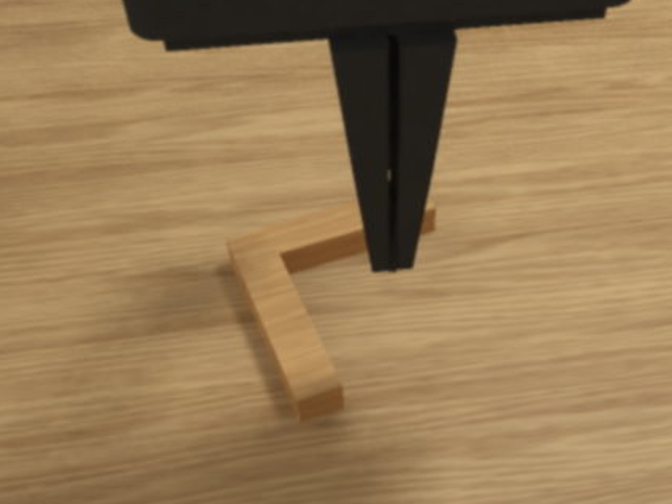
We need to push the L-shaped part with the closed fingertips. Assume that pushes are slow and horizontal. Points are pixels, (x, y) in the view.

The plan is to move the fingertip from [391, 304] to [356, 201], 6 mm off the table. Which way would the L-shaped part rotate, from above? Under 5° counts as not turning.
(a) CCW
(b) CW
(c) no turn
a
